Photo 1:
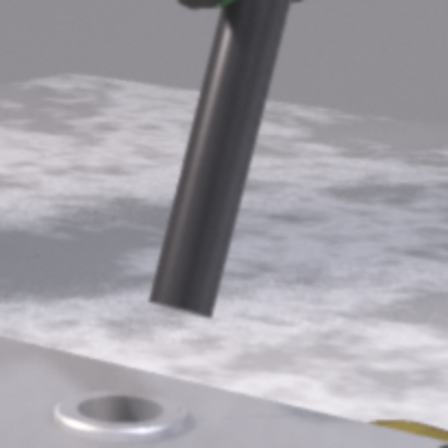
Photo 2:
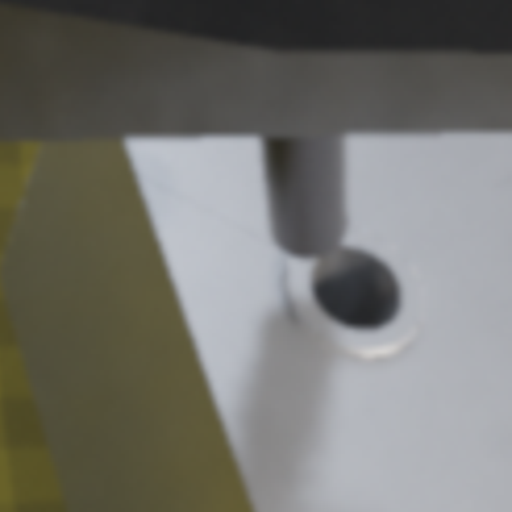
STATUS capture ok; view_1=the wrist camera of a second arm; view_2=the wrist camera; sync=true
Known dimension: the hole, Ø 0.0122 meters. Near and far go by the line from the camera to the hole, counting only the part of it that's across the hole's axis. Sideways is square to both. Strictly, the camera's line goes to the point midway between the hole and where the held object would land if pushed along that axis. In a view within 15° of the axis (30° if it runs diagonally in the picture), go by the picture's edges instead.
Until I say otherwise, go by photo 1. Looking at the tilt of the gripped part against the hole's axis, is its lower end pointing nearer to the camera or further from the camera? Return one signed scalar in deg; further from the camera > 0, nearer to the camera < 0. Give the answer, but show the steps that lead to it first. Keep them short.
If it were straight, the gripped part would be seen about 75° from end-on
It's seen about 92° from end-on
Its tail end leans 92 - 75 = 17° further from the camera, so its lower end points nearer to the camera
Final answer: -17
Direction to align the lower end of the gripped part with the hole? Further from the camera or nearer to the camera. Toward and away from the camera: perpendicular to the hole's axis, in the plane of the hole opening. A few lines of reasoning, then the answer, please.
Photo 1: lower end at (180, 310), hole at (120, 409)
Photo 2: lower end at (308, 223), hole at (356, 288)
Let g be the gap along the axis, d the offset away from photo 1's camera, and s the offset to the right in photo 1
s ≈ 7.9 mm
In photo 1 it looks 14.1 mm out along the axis: 0.95 g + 0.31 d - 0.01 s = 14.1
In photo 2 it looks 3.1 mm out along the axis: 0.61 g - 0.79 d + 0.09 s = 3.1
Solving: g = 12.7 mm, d = 6.8 mm
Final answer: Nearer
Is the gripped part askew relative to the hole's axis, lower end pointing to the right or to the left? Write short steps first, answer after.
Lower end at (180, 310)
30 mm back along its center line: (232, 100)
If it were straight, that would be at (187, 92)
The difference has a component of 47.3 px to the right
At about 7.32 px/mm, that's 47.3 / 7.32 = 6.5 mm
Its tail end leans asin(6.5 / 30) = 13° that way, so its lower end points to the left
Final answer: Left
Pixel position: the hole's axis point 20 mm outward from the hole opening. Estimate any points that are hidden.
(123, 268)
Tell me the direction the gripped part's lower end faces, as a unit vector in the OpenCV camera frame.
[-0.25, 0.97, 0.07]
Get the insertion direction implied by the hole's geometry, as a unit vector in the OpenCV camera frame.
[-0.06, 0.92, 0.38]
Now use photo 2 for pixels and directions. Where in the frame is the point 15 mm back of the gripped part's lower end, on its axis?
(304, 157)
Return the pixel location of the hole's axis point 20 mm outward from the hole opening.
(416, 198)
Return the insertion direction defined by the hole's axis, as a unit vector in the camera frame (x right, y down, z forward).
[-0.31, 0.54, 0.78]
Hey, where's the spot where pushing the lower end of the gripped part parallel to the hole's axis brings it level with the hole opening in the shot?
(275, 280)
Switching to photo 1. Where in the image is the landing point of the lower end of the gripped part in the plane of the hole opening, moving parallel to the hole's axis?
(177, 396)
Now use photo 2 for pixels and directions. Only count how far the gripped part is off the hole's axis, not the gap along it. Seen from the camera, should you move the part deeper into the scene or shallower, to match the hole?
Deeper
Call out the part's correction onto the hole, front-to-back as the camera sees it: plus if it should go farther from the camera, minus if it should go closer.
+5.6 mm
